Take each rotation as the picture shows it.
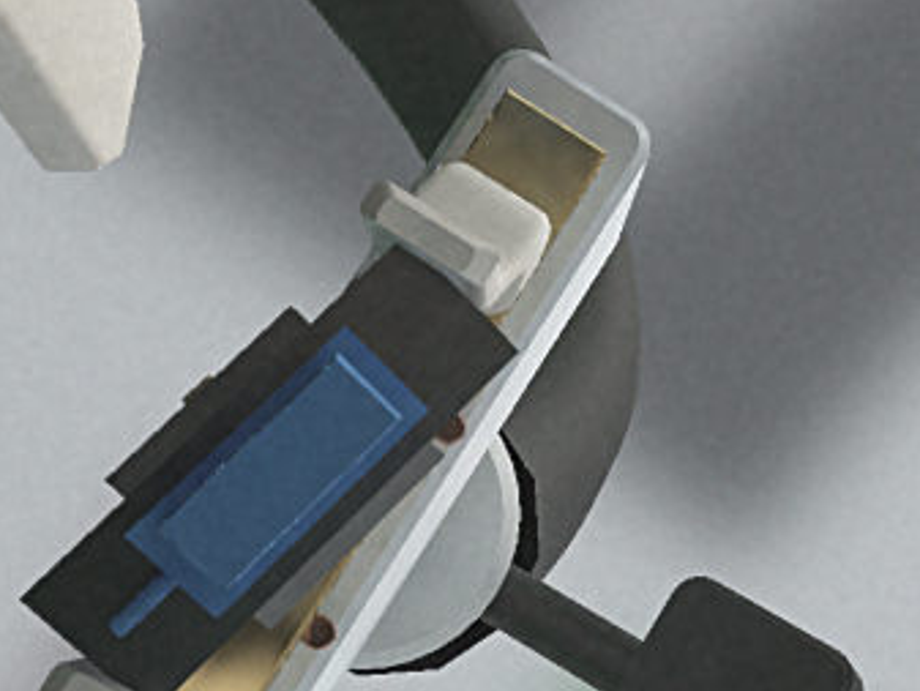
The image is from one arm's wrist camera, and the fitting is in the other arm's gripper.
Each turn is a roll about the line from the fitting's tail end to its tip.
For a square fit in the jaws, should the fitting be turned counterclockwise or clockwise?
Counterclockwise
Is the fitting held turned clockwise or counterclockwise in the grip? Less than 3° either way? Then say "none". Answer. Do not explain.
Clockwise
